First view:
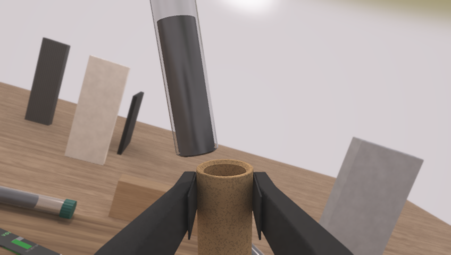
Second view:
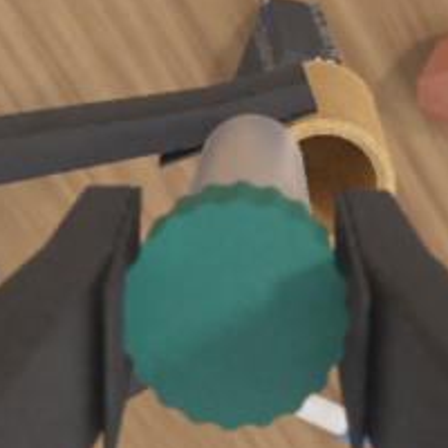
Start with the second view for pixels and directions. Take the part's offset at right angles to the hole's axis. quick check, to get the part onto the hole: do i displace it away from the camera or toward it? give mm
away from the camera, 9 mm
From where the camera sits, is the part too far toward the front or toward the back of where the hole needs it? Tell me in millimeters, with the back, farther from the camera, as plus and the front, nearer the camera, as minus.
-9 mm
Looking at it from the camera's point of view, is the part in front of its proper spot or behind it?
front
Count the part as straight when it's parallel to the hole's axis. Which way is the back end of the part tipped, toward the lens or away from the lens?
Toward the lens
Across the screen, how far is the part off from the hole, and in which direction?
16 mm to the left
